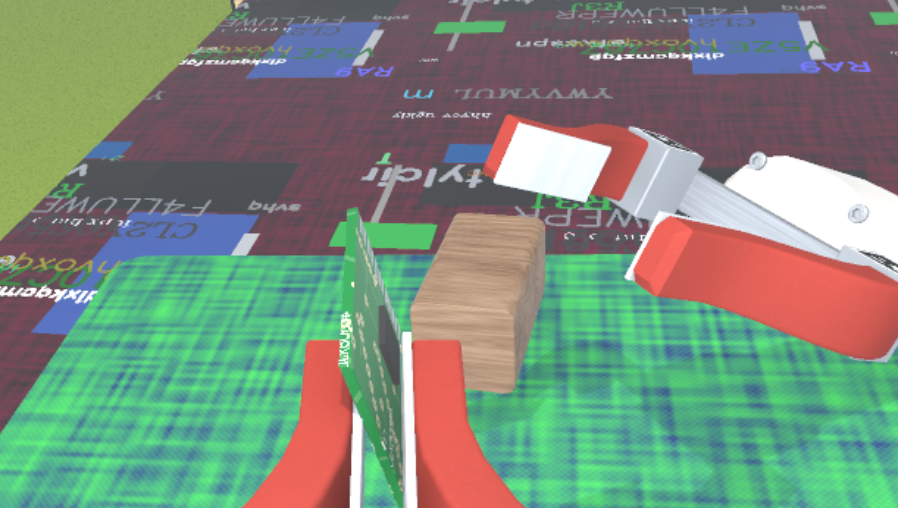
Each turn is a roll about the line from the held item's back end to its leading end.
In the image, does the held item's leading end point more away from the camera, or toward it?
Away
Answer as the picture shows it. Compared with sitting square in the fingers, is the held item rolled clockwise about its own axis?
No
